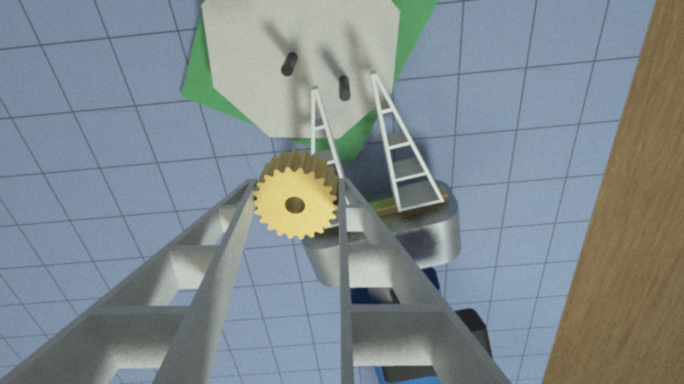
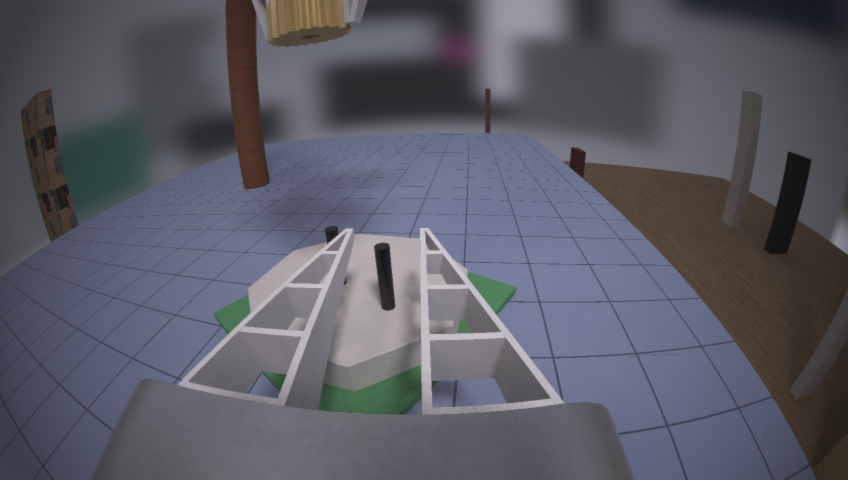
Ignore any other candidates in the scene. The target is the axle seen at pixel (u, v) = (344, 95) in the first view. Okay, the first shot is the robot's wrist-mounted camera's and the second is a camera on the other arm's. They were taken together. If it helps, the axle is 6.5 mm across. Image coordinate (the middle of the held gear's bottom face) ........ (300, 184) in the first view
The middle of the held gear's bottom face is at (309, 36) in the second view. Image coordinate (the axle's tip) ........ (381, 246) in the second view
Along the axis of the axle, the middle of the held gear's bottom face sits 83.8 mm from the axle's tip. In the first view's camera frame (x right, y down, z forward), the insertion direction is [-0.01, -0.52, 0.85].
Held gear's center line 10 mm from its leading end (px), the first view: (296, 198)
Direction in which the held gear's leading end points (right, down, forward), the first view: [0.03, -0.52, 0.85]
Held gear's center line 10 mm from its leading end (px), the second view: (307, 11)
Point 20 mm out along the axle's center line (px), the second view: (377, 199)
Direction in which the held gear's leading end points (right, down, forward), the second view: [0.08, 0.90, 0.42]
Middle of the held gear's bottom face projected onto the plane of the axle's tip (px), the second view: (333, 251)
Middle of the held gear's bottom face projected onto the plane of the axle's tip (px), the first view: (311, 109)
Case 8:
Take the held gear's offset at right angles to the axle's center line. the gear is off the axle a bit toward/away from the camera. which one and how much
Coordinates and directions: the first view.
away, 8.8 mm
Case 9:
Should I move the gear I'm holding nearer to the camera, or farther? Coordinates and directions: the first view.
I should move it nearer.
